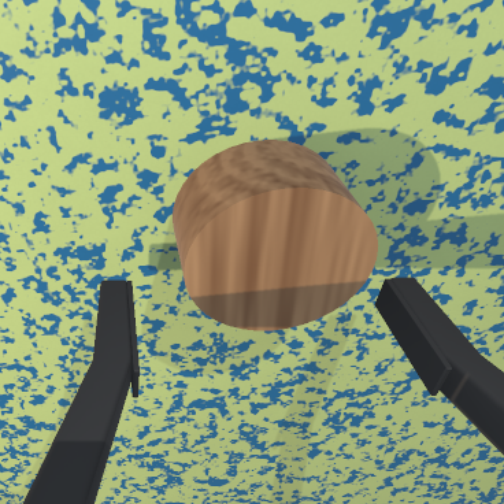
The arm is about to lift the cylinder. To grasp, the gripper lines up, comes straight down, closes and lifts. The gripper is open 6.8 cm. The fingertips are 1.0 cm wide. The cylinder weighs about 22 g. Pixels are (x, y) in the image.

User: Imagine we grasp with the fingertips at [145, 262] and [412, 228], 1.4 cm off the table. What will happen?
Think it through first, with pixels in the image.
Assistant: Way in: clear.
The fingers overlap it by 0.9 cm from their tips.
Width at the pads: 4.5 cm
Once gripped, the pads press on it head-on.
Weight: about 22 g
Center of mass: [266, 237], 0.1 cm horizontally from the middle of where it's gripped
The pads can hold that.
Answer: It's held firmly, and lifts cleanly.
